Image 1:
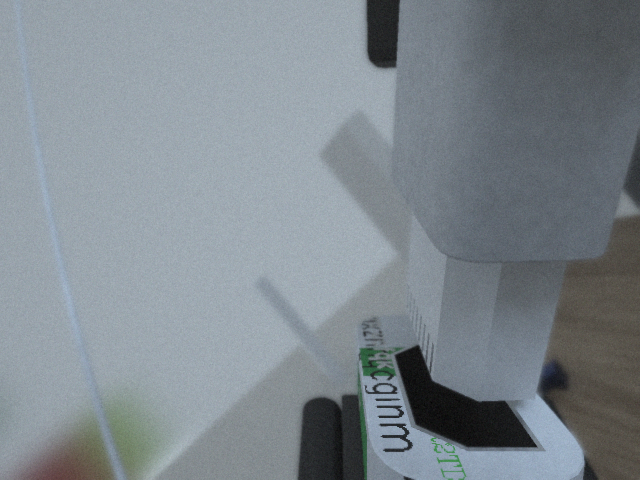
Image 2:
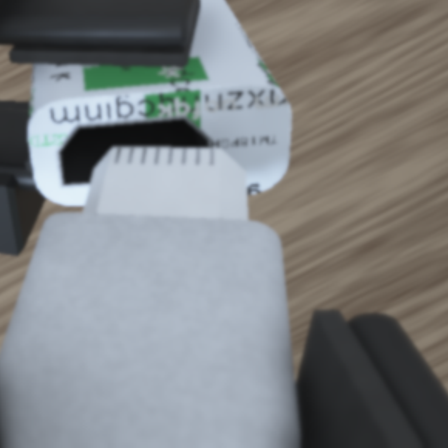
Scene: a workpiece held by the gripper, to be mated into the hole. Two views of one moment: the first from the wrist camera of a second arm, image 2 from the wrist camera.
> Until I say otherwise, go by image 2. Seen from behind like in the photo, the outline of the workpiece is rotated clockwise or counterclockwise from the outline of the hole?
counterclockwise
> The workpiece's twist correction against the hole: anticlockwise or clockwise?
The twist correction is clockwise.
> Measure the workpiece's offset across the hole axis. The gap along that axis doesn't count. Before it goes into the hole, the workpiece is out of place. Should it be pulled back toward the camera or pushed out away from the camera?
Pulled back
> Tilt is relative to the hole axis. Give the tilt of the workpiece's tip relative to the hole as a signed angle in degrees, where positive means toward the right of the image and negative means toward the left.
+12°
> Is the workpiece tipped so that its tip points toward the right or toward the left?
Its tip points toward the right.
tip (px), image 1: [455, 339]
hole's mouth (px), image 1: [448, 384]
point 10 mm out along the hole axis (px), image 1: [451, 296]
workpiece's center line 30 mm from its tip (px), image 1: [492, 62]
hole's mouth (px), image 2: [132, 152]
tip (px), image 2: [167, 174]
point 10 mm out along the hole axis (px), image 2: [140, 196]
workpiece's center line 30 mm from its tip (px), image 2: [145, 357]
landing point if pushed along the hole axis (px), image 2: [164, 160]
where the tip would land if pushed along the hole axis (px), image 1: [454, 365]
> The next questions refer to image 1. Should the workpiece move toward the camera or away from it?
toward
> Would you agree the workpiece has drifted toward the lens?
No
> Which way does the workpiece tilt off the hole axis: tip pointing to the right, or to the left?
left
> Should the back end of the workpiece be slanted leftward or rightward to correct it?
It should be slanted leftward.
